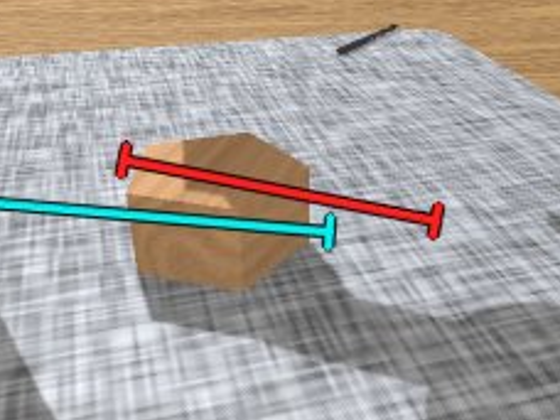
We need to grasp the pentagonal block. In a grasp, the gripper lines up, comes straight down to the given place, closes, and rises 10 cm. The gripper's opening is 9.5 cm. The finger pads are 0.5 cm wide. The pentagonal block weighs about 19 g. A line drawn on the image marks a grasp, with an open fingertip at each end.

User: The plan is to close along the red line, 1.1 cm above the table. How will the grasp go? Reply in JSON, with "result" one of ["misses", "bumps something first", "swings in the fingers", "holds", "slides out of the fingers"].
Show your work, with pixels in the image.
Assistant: Open fingertips: [123, 160] and [435, 220]
Way in: clear.
The fingers overlap it by 1.2 cm from their tips.
They meet a corner or a slope.
That's too steep for friction to hold.
Answer: {"result": "slides out of the fingers"}
